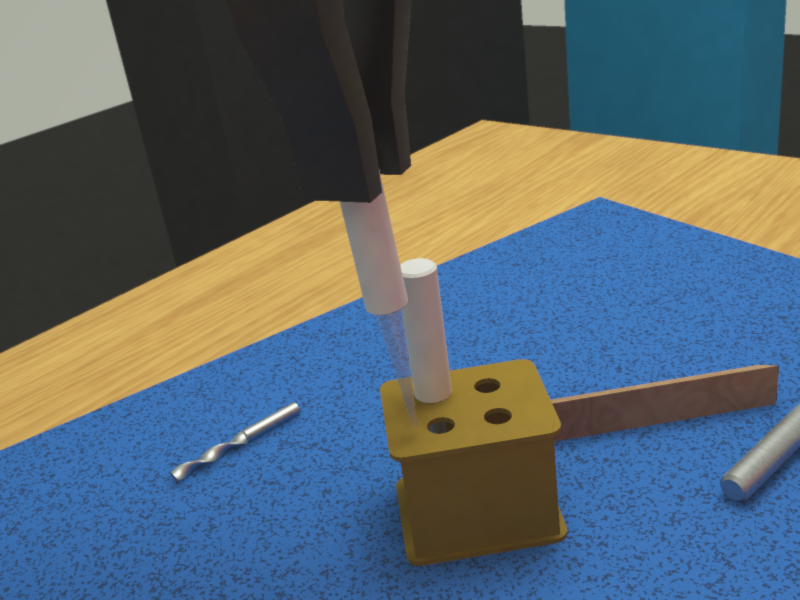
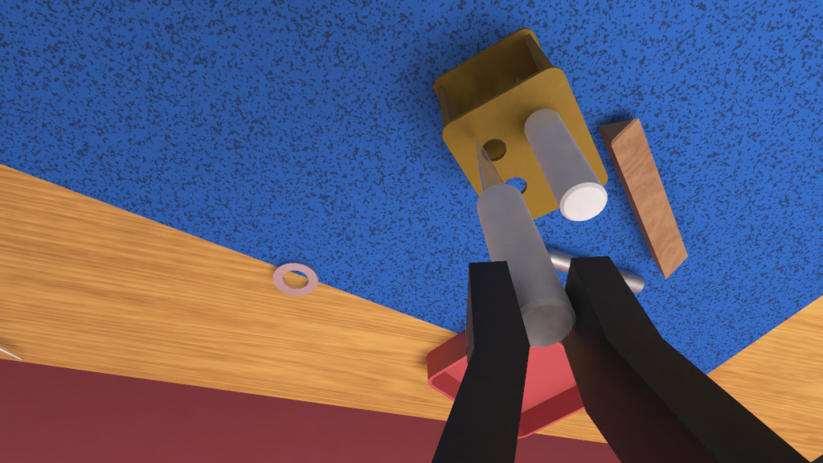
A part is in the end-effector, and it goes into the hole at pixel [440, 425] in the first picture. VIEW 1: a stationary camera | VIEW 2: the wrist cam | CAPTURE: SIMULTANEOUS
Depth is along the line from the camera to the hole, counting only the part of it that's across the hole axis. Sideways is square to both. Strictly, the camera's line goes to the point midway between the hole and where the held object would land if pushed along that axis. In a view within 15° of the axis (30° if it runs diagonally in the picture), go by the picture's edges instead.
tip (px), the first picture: (415, 426)
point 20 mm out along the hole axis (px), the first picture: (434, 380)
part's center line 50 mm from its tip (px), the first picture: (387, 305)
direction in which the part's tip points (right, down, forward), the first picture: [0.20, 0.89, 0.41]
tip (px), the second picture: (477, 141)
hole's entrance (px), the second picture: (493, 150)
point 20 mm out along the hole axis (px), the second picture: (502, 175)
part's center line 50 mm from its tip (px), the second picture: (499, 203)
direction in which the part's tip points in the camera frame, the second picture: [-0.03, -0.55, 0.84]
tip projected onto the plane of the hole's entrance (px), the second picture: (475, 136)
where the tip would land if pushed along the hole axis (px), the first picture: (416, 435)
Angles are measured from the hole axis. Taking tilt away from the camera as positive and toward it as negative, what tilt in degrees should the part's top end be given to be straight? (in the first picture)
-2°
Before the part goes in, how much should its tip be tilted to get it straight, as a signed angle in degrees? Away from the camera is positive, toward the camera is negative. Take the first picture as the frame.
+2°
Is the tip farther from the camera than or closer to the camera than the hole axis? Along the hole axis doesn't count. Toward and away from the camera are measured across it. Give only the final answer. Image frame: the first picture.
closer
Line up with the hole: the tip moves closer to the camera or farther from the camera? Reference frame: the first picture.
farther
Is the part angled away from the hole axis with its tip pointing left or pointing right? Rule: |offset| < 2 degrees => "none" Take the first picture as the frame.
right
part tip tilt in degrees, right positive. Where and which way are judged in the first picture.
4
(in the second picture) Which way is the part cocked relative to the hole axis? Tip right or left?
left
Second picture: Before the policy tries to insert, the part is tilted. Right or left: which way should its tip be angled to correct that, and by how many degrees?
Right, 2 degrees
